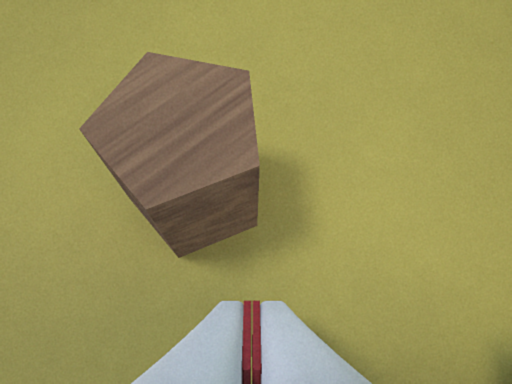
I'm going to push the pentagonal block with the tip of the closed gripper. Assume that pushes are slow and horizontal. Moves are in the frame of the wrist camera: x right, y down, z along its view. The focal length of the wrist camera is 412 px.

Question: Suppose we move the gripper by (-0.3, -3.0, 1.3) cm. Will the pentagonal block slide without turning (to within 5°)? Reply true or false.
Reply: false

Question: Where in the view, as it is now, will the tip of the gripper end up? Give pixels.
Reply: (242, 181)

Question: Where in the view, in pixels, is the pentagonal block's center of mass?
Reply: (189, 163)

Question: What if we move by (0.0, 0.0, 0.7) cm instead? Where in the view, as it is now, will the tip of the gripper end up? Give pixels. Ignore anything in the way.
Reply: (252, 300)

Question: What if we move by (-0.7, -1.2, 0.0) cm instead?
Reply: (223, 255)
